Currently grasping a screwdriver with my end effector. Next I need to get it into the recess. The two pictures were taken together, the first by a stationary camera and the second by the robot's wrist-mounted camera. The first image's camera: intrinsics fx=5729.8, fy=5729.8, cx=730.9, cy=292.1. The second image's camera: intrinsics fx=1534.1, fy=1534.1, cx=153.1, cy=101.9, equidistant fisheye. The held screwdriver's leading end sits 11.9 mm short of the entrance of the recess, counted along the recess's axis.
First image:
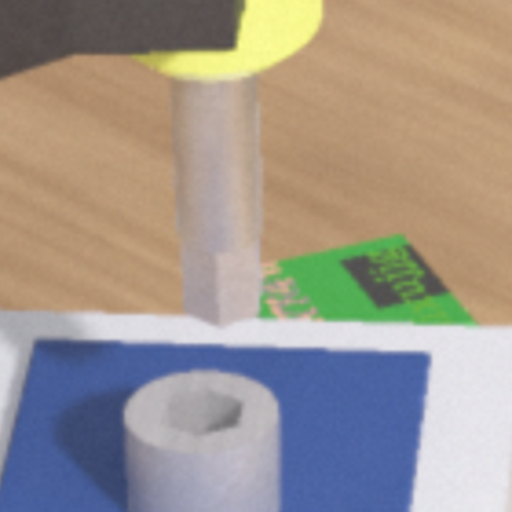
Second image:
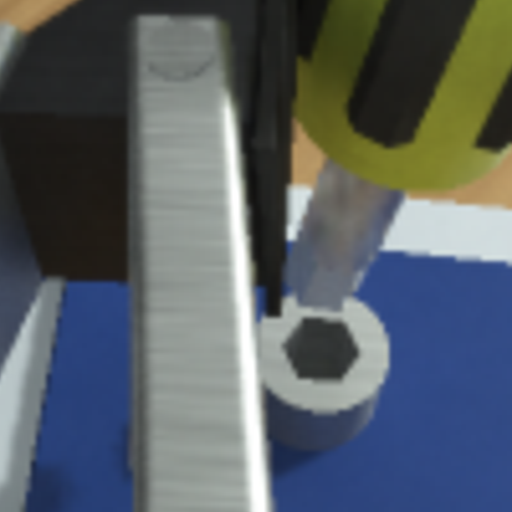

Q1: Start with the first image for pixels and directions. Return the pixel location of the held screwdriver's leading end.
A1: (222,305)
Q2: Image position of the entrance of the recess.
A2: (201,412)
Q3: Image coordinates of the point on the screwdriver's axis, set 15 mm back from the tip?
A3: (218,187)
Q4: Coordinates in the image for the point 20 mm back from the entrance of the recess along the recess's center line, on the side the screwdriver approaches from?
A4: (197,244)
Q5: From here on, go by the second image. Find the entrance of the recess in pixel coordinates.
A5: (321,349)
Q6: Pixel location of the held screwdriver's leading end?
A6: (319,281)
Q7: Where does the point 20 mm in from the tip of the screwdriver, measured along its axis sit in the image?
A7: (362,185)
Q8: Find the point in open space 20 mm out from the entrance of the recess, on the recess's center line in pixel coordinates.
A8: (341,263)
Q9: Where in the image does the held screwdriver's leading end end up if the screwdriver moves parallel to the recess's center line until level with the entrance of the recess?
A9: (309,330)
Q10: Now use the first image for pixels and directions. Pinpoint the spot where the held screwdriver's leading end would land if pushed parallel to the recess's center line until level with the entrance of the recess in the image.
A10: (225,404)
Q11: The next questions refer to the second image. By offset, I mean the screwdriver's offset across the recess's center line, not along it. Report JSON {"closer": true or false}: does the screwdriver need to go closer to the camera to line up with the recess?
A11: {"closer": true}
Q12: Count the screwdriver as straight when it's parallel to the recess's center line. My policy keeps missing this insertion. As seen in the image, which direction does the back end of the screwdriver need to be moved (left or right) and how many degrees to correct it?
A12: Left, 6 degrees
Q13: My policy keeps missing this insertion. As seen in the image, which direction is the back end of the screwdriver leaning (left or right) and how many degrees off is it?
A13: Right, 6 degrees
